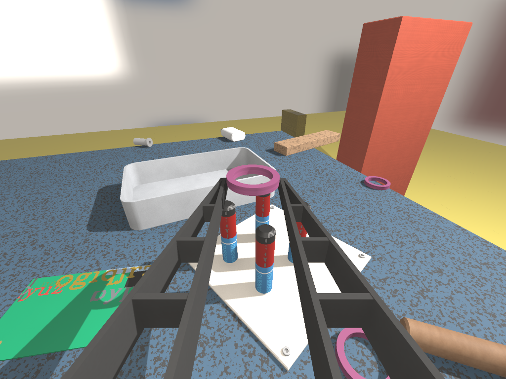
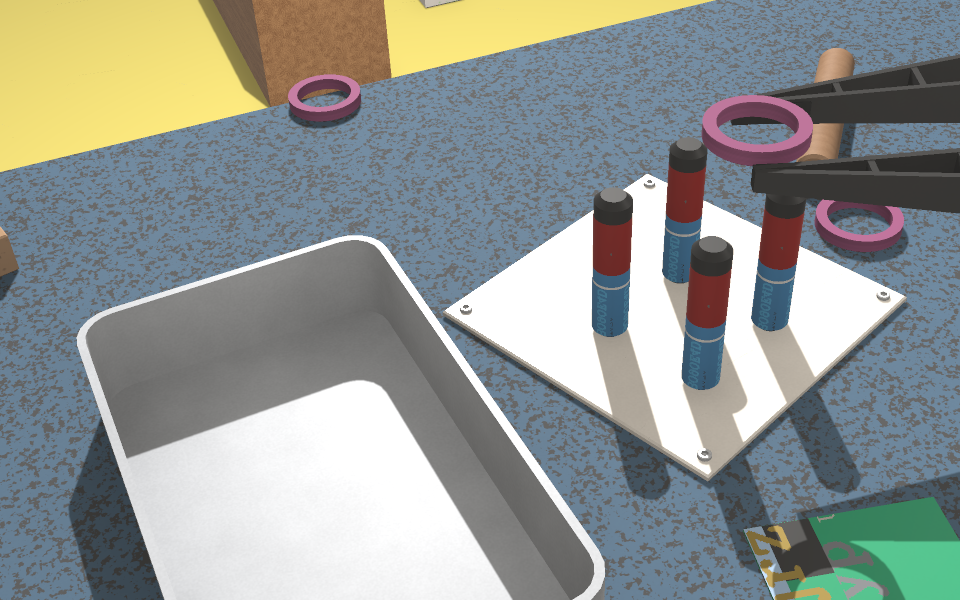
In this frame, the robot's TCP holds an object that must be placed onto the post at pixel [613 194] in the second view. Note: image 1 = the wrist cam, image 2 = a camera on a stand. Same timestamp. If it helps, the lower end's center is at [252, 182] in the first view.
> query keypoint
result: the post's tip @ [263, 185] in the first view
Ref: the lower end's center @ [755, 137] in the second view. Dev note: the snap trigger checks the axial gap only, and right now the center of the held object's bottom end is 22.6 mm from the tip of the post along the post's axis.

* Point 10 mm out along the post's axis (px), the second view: [614, 166]
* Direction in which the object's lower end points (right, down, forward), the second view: [0.05, 0.77, 0.63]
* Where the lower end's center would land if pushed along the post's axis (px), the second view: [748, 204]
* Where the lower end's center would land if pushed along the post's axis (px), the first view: [252, 214]
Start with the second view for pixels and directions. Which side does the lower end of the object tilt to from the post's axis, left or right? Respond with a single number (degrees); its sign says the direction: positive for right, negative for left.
0
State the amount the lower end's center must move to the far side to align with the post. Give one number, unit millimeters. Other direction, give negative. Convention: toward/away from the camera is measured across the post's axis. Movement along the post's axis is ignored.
1
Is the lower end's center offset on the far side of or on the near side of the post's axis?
Near side
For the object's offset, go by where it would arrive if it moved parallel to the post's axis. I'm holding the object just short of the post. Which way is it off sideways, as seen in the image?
Right.
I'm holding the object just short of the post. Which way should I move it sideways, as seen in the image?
Left.
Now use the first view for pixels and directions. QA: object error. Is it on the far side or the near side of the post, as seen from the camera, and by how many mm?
Near side, 38 mm
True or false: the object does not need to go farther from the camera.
False
